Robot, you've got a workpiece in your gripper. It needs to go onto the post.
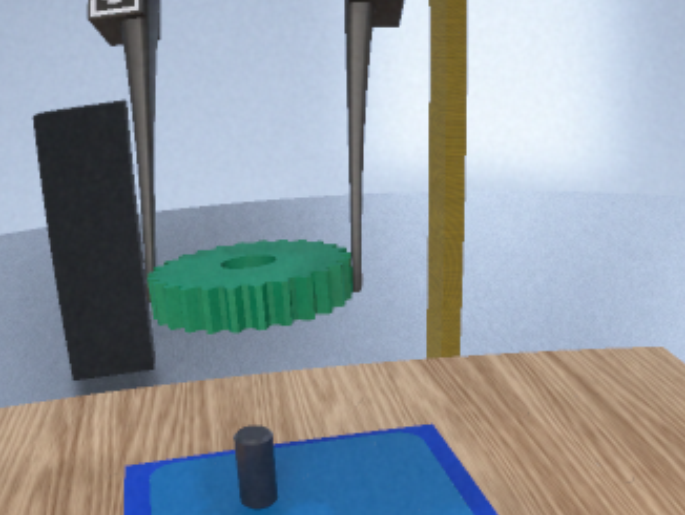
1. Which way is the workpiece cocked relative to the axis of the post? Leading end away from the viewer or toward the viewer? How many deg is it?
2° toward
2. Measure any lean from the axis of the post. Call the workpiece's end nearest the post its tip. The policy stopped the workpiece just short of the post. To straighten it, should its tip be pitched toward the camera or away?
Its tip should be pitched away from the camera.
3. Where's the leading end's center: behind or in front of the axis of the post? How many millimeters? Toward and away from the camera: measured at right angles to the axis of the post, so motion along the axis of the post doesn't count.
0.7 mm in front
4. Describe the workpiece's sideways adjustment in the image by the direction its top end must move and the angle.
Right, 2°
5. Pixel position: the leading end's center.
(252, 301)
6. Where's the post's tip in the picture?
(252, 432)
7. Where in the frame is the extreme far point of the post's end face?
(252, 425)
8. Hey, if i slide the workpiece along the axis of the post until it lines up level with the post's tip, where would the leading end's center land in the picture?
(263, 432)
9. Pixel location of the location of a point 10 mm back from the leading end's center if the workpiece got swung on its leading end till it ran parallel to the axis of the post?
(250, 268)
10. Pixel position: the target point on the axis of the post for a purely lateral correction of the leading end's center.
(241, 301)
